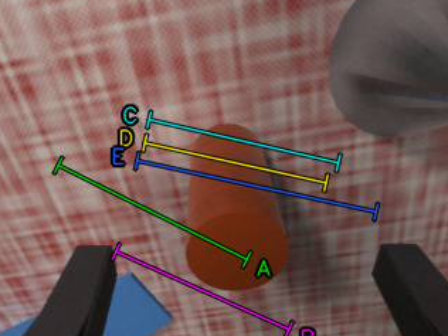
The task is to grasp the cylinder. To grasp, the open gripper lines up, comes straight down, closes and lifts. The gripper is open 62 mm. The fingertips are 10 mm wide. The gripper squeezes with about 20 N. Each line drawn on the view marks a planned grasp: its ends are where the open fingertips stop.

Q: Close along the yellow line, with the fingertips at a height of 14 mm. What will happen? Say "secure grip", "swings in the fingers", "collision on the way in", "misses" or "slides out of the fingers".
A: secure grip
